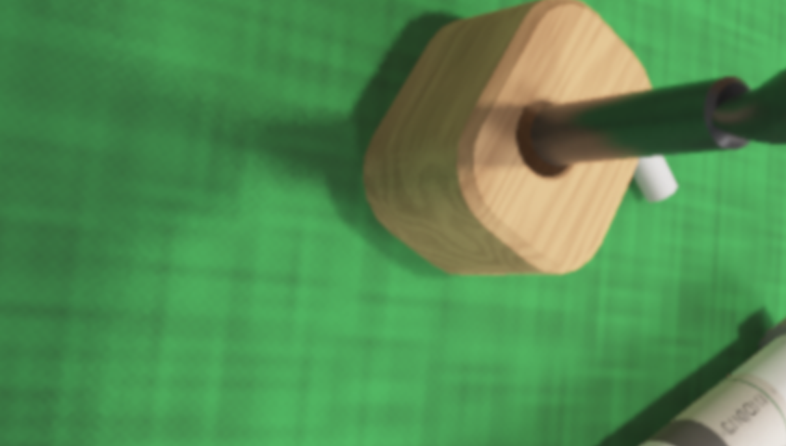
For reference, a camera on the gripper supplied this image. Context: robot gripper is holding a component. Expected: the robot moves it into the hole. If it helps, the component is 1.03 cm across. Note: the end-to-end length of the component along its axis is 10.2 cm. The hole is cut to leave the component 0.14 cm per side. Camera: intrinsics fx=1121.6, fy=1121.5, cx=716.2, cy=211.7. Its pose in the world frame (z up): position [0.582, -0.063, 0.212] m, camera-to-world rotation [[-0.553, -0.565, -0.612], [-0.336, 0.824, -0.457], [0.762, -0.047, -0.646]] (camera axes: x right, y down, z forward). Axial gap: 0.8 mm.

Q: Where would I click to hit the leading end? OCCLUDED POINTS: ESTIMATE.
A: (553, 135)
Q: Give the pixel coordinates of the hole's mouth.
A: (548, 138)
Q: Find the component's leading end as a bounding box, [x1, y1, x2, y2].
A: [532, 110, 574, 159]
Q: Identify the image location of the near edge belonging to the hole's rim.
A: (518, 142)
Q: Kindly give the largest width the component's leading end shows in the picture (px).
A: 49 px
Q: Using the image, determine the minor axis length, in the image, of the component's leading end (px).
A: 41 px
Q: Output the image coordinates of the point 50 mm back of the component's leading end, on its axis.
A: (757, 109)
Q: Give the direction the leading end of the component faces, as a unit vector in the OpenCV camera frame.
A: [-0.65, 0.02, 0.76]
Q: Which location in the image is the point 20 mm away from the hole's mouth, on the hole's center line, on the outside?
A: (633, 127)
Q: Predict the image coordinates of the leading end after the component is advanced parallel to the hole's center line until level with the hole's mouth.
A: (550, 135)
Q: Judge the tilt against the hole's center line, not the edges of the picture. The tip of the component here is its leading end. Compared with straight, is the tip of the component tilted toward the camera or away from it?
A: The tip is tilted 9° away from the camera.
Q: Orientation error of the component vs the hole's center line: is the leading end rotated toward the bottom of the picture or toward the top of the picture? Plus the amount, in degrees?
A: 0 degrees
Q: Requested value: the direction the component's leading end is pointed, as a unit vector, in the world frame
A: [-0.11, -0.11, -0.99]
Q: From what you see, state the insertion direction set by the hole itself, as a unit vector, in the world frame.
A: [0.00, 0.00, -1.00]
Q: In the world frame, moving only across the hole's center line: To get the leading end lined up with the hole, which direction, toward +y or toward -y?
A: +y
